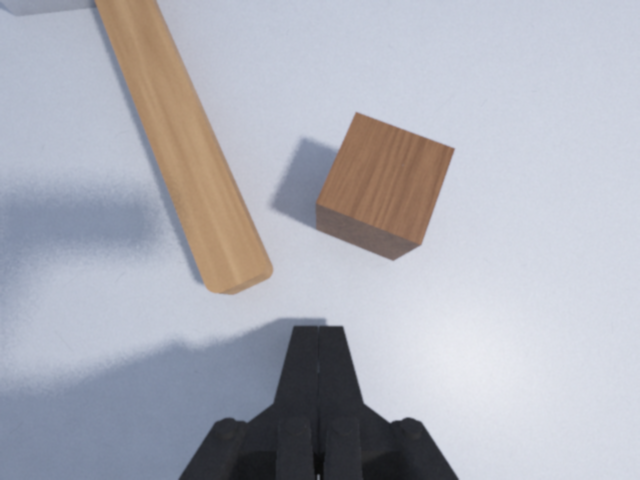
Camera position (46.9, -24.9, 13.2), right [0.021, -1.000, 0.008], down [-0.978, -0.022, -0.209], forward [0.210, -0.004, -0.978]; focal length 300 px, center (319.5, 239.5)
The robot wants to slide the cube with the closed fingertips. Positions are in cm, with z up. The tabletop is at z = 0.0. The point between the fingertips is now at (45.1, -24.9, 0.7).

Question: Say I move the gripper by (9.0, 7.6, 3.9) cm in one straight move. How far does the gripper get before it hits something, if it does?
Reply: About 2.5 cm
